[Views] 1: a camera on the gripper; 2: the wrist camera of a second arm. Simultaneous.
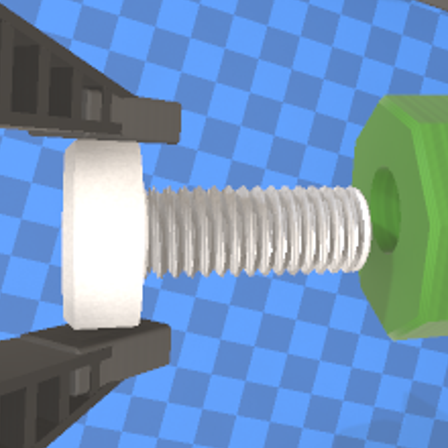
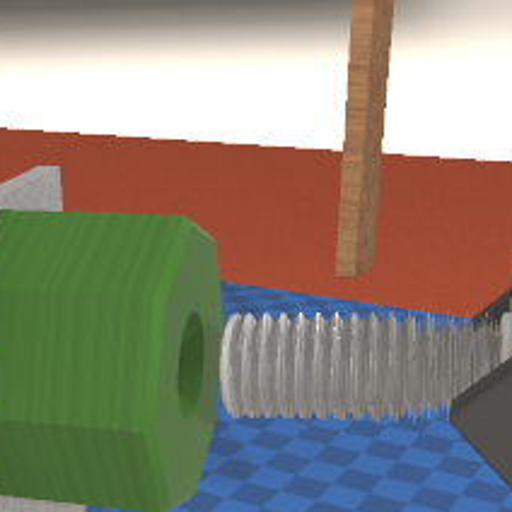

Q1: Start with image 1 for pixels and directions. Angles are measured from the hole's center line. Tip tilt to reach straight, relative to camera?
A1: 5° toward the camera.
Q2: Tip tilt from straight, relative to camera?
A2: 5° away from the camera.
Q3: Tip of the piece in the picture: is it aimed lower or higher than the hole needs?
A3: lower
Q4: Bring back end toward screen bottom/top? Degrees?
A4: Toward screen bottom, 2°
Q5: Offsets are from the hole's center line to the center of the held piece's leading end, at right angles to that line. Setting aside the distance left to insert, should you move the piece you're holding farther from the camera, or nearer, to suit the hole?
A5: Nearer
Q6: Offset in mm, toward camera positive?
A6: -1.2 mm
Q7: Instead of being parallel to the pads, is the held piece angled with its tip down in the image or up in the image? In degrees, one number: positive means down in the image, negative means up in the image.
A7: -2
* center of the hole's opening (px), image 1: [384, 210]
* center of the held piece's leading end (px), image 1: [355, 229]
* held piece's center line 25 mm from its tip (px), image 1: [249, 230]
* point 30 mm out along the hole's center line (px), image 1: [255, 216]
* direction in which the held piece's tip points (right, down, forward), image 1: [0.95, 0.01, 0.31]
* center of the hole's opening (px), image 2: [191, 366]
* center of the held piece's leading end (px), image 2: [231, 365]
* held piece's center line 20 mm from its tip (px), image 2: [339, 366]
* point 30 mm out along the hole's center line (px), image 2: [356, 378]
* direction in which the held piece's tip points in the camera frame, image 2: [-0.94, -0.05, 0.32]
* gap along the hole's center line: 6.8 mm
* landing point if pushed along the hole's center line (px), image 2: [196, 363]
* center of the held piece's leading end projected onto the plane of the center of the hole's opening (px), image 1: [383, 227]
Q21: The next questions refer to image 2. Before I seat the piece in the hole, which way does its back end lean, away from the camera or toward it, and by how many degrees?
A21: Toward the camera, by 4 degrees.
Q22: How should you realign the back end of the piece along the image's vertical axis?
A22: Tilt it down
